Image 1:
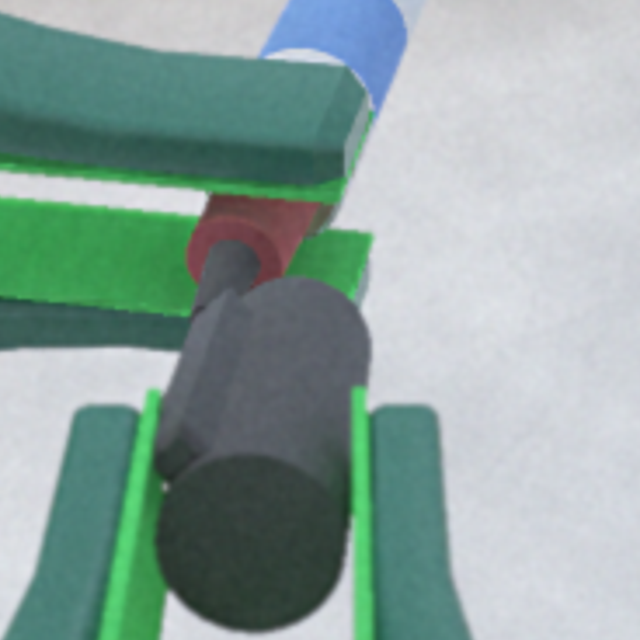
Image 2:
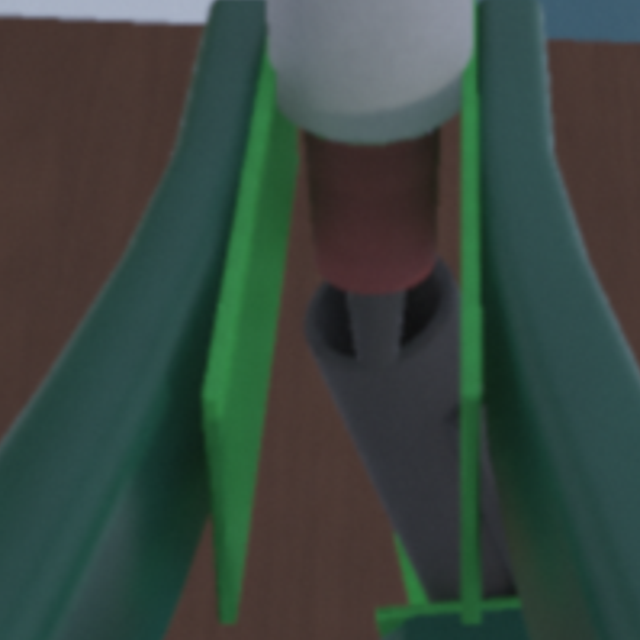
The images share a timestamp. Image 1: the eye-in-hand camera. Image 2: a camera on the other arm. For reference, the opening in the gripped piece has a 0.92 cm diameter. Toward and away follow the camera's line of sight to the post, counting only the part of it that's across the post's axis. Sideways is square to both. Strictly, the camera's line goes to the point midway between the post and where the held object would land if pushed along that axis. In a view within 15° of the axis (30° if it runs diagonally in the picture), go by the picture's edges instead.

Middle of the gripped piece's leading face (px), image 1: [297, 347]
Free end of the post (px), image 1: [206, 320]
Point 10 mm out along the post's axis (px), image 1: [168, 400]
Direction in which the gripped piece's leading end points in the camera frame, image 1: [0.06, -0.22, 0.97]
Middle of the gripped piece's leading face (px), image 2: [378, 303]
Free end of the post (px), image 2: [377, 355]
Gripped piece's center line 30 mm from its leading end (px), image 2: [491, 566]
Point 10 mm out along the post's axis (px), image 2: [379, 475]
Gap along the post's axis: 0.002 m
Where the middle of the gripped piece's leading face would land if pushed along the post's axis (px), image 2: [378, 282]
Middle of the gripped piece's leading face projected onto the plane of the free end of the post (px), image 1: [302, 334]

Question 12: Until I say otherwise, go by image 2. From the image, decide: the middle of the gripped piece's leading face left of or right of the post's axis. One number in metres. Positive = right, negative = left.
0.000

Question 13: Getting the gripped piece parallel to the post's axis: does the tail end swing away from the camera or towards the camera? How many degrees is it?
Towards, 7.9°

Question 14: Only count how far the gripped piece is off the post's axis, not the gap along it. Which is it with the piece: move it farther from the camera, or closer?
Move it closer to the camera, 7 mm.

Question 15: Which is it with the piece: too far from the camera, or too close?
Too far from the camera, 7 mm.
